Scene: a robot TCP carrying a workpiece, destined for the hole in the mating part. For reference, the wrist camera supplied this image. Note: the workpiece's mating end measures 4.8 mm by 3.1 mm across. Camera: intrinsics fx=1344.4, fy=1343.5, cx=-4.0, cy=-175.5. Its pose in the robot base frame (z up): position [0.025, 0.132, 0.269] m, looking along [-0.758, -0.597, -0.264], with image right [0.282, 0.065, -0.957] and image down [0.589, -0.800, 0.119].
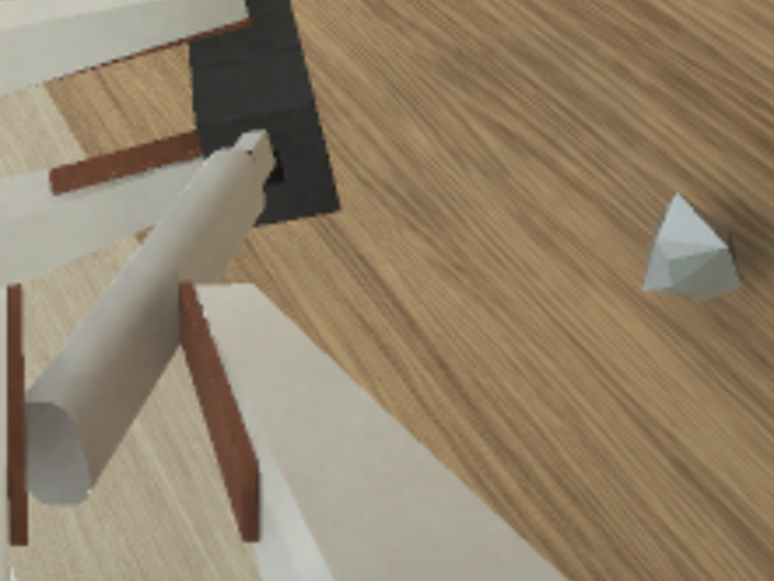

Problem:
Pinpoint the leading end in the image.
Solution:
(260, 147)
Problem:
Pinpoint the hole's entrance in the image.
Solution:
(268, 169)
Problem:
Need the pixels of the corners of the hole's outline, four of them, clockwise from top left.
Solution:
(252, 155), (277, 150), (285, 182), (260, 187)
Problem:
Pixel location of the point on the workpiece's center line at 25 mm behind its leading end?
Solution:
(211, 219)
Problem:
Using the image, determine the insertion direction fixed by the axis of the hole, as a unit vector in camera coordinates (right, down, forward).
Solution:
[0.10, -0.32, 0.94]
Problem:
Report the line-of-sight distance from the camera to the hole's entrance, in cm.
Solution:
19.7 cm
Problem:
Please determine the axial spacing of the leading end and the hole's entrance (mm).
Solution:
4
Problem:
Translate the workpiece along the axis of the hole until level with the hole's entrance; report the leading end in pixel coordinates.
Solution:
(257, 131)
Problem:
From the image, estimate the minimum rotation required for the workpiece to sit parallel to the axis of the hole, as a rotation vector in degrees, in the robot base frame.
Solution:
[-2, 19, -10]
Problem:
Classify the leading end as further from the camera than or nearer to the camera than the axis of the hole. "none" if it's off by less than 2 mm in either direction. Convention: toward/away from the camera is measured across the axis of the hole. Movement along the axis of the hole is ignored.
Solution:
Nearer
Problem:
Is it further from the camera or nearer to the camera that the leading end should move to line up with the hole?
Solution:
Further
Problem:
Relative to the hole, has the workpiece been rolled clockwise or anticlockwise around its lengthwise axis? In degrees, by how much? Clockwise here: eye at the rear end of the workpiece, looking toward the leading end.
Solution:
Hard to tell from this view: somewhere between 12° clockwise and 16° anticlockwise. A closer look or another angle would help.
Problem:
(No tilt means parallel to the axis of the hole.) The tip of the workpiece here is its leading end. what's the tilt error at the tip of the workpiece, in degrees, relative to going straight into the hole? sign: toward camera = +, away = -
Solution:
-15°
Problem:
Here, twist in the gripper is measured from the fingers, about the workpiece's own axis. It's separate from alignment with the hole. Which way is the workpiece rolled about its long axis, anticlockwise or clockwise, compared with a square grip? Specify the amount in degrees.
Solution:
Can't tell exactly from this view: somewhere between 2° anticlockwise and 30° anticlockwise. A closer look or another angle would help.
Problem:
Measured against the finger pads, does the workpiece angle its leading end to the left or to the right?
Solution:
Right
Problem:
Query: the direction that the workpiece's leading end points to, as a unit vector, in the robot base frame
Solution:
[-0.64, -0.42, -0.64]
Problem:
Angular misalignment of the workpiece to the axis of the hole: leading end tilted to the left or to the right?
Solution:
Right
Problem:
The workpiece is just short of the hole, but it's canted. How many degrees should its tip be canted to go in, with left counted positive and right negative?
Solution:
+16°
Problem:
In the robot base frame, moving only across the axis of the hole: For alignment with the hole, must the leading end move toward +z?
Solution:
No
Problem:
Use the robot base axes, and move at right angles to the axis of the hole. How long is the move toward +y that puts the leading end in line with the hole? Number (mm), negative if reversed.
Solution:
-5
